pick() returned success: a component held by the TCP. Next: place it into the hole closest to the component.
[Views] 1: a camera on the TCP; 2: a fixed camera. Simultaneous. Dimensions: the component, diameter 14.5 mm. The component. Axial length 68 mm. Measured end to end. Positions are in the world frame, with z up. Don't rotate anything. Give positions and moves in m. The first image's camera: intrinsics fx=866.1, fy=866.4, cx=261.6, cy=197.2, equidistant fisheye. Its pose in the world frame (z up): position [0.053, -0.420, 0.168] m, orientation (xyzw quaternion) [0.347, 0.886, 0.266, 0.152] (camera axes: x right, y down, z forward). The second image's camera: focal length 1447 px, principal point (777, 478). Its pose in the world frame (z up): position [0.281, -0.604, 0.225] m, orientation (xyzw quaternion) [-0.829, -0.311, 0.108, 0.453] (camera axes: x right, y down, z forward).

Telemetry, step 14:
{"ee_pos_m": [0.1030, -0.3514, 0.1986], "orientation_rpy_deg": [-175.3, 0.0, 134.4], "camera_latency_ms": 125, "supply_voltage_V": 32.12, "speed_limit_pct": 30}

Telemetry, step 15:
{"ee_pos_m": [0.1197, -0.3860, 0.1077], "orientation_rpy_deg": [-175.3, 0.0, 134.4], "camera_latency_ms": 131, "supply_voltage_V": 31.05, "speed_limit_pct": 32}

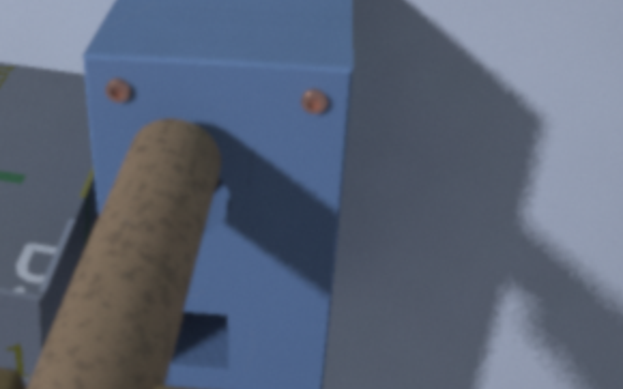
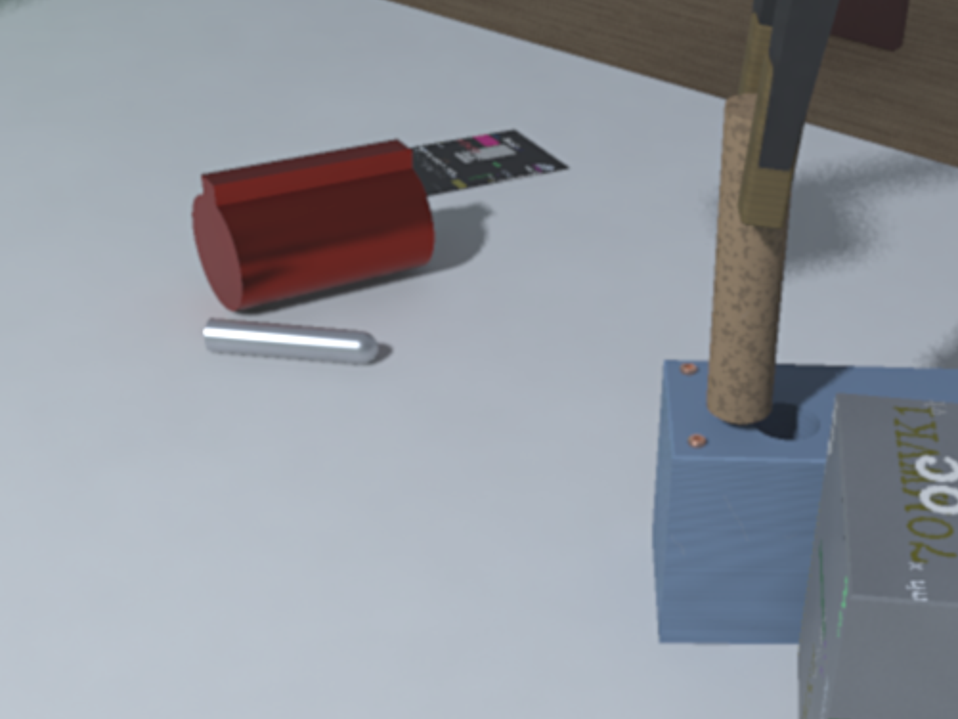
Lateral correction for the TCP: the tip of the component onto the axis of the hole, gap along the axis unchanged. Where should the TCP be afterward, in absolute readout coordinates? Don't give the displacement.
[0.1272, -0.3780, 0.1077]

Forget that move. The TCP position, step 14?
[0.1030, -0.3514, 0.1986]
